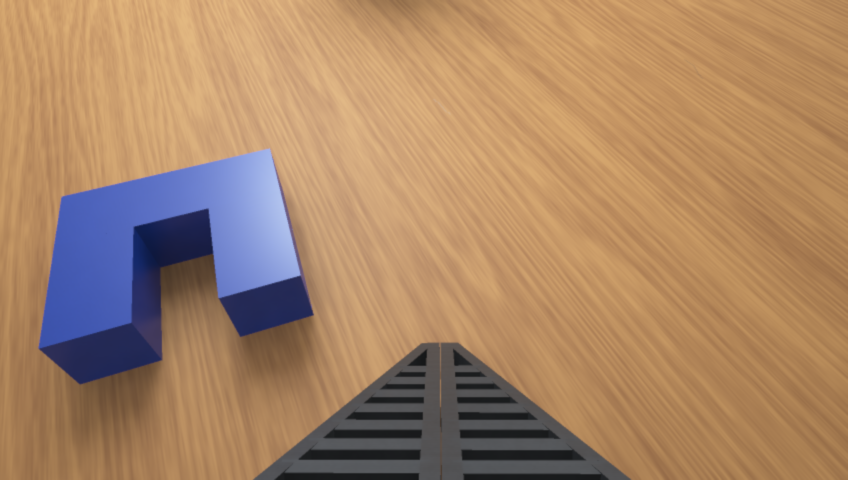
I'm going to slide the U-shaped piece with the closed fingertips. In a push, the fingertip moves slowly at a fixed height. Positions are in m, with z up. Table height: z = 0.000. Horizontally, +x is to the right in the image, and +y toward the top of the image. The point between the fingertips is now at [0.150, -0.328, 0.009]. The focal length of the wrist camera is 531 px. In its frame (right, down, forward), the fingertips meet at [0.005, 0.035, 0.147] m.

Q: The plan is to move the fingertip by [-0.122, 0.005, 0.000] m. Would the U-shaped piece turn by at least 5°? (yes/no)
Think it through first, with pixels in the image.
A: The push goes from [440, 366] to [14, 355].
In the image, it goes mostly left.
The center of mass is at [184, 247].
The push's line passes below the center of mass.
Pushing left, below the center of mass, turns it clockwise.
Answer: yes

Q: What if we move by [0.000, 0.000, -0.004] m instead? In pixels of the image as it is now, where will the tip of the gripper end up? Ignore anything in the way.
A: [440, 372]

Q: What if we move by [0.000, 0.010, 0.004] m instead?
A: [439, 326]

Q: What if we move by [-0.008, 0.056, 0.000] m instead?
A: [413, 217]
